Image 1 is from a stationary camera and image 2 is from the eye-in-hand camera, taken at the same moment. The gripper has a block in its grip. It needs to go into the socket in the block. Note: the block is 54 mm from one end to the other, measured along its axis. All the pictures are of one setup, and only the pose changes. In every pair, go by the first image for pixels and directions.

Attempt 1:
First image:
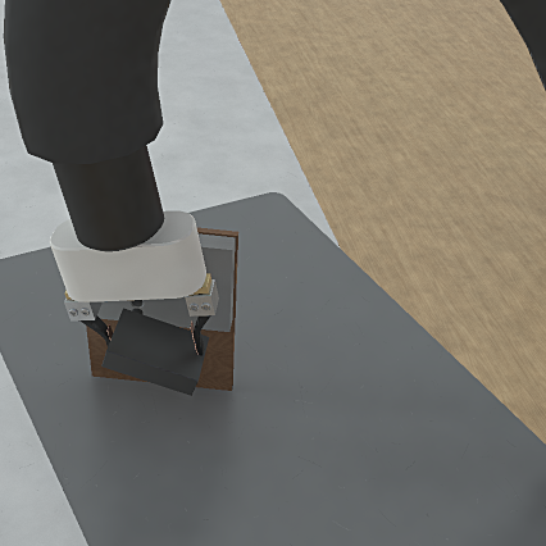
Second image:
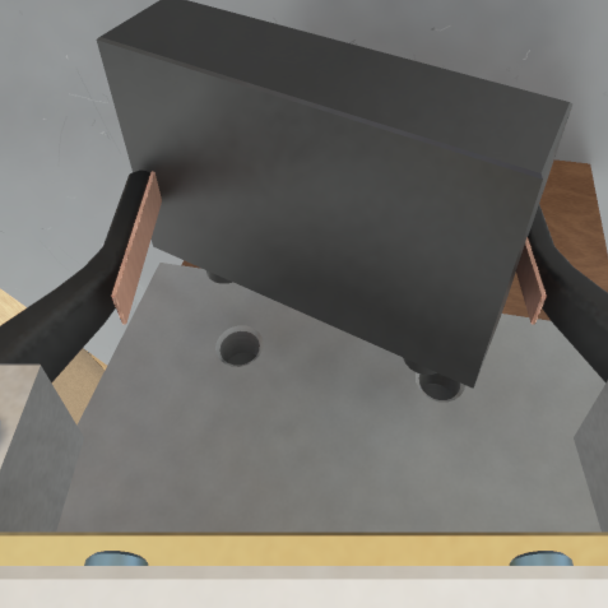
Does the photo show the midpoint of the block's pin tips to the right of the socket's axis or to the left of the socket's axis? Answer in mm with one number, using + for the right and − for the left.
3.6
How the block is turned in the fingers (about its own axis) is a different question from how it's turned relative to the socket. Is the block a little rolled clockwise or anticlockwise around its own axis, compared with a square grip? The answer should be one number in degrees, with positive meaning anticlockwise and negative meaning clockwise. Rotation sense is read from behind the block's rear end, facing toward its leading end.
-28
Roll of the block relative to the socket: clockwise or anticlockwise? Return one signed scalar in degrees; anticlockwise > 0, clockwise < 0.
-17
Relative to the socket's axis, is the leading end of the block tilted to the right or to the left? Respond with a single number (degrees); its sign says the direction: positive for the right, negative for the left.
0
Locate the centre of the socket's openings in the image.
(166, 306)
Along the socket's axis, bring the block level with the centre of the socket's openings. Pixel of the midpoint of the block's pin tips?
(171, 306)
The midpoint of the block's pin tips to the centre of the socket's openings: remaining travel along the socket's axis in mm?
17.5 mm

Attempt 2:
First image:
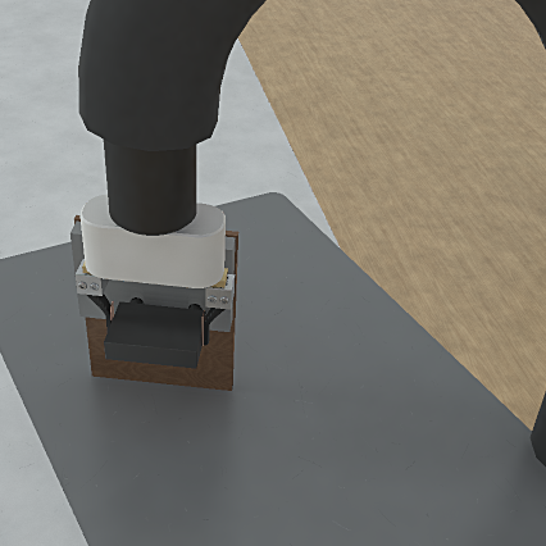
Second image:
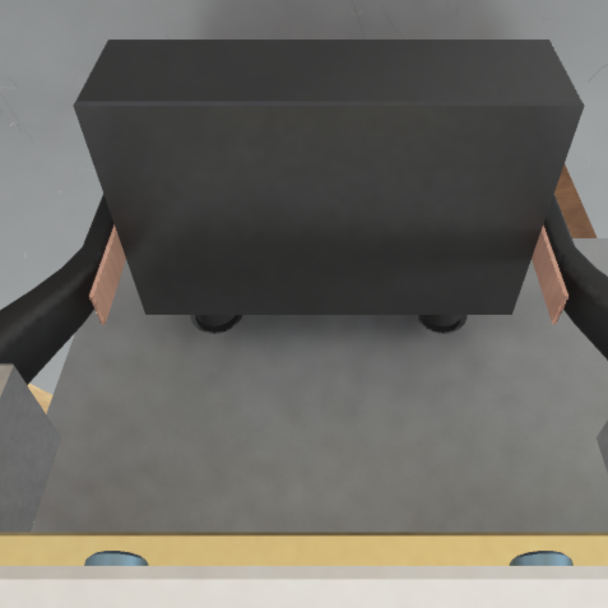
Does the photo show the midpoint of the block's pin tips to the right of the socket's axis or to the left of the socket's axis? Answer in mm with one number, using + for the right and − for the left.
0.0
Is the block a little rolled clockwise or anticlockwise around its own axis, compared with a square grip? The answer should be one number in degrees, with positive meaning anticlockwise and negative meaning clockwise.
0
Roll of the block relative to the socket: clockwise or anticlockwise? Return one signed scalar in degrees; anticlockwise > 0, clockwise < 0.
0
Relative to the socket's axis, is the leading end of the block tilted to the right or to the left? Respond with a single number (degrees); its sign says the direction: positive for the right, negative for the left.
0
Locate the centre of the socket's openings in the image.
(166, 306)
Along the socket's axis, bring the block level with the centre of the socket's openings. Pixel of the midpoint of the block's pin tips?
(166, 306)
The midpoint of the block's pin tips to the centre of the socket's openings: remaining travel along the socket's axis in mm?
0.1 mm

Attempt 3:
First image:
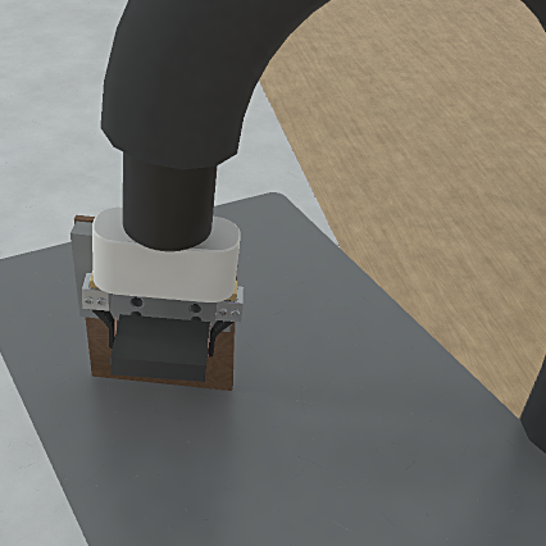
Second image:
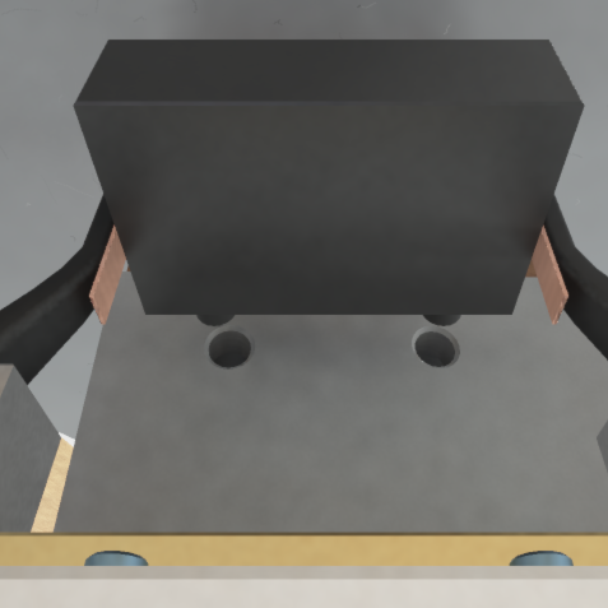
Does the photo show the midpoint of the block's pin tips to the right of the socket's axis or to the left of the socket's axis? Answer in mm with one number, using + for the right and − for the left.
2.5
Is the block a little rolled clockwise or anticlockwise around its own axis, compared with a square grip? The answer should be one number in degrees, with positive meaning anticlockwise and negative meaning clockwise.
0
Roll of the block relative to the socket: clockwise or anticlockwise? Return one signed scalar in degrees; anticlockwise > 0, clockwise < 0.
-4
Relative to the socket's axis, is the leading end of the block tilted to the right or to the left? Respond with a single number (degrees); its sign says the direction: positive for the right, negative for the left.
-6
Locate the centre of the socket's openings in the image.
(166, 306)
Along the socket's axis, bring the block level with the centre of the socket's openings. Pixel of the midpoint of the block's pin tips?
(169, 306)
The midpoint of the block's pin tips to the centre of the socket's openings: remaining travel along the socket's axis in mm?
12.7 mm

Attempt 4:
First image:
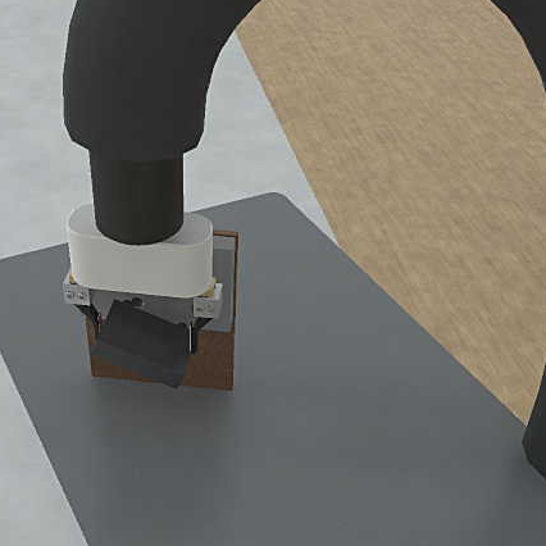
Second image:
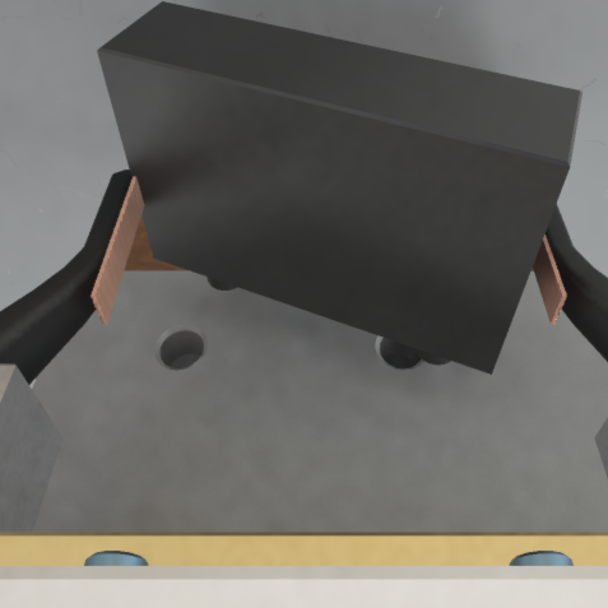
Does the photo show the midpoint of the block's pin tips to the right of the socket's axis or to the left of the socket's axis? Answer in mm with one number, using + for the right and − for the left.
-5.6
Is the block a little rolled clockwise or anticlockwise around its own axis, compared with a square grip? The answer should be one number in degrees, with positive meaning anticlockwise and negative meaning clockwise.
-22
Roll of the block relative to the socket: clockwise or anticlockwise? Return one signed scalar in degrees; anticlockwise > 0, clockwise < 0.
-22
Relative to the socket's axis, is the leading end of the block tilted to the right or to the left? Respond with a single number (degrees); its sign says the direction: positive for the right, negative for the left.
1
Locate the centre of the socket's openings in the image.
(166, 306)
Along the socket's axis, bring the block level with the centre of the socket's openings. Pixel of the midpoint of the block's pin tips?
(157, 309)
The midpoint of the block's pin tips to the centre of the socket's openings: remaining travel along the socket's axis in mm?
6.6 mm

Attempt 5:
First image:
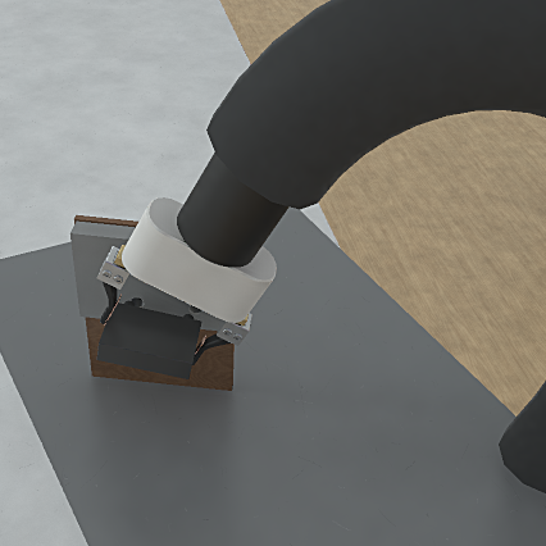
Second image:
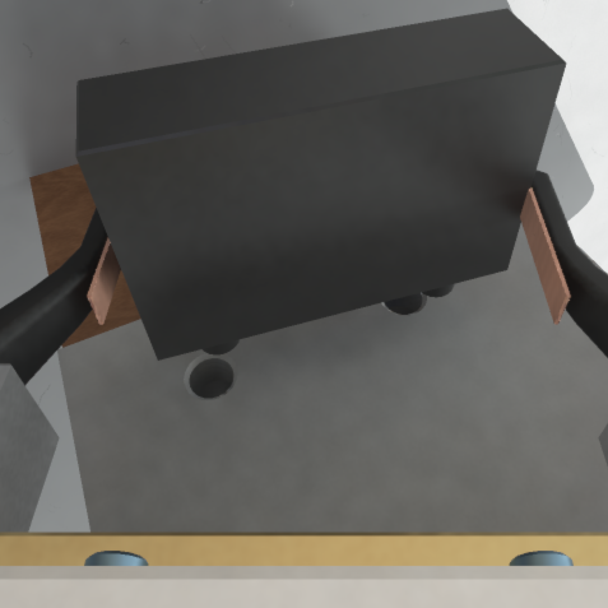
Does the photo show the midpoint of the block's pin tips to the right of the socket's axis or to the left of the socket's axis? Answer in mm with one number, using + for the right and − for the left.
-3.6
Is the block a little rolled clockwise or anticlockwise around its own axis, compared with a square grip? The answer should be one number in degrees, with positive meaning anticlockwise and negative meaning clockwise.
16
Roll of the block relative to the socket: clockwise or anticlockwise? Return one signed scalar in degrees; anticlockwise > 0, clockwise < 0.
-10
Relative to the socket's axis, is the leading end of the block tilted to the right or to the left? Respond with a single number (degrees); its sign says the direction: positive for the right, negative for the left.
-1
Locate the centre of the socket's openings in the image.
(166, 306)
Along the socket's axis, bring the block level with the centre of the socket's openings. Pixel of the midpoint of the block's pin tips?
(161, 303)
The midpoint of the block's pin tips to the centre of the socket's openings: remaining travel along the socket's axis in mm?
9.1 mm

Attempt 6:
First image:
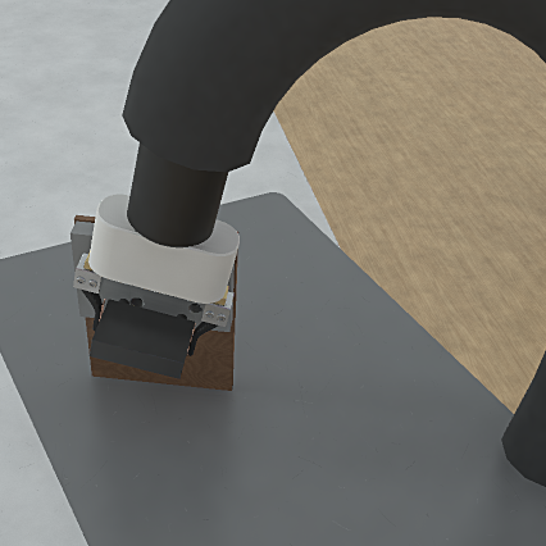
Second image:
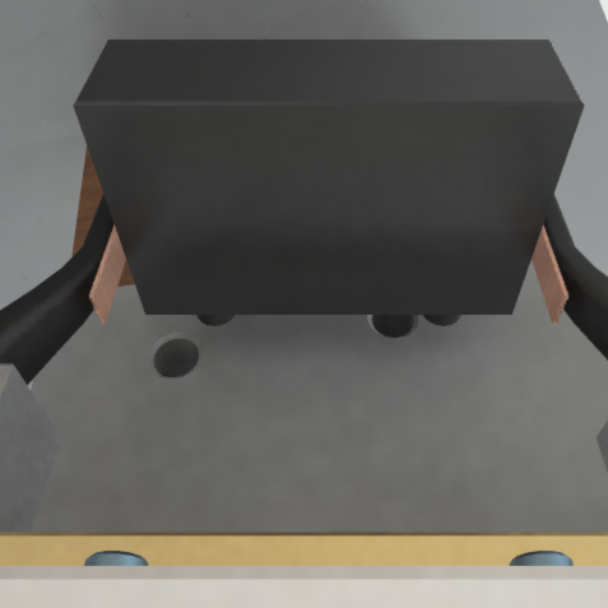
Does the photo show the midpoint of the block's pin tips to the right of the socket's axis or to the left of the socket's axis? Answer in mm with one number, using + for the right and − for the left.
-8.1
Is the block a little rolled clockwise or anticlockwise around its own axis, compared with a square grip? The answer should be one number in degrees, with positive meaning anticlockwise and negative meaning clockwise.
0
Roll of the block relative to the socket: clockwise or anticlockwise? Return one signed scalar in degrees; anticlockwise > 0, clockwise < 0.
-12
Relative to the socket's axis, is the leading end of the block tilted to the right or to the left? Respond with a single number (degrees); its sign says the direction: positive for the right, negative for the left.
0
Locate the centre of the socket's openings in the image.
(166, 306)
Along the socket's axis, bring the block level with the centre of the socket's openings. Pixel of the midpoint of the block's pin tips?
(154, 305)
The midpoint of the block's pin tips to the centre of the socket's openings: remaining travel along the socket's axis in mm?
5.3 mm
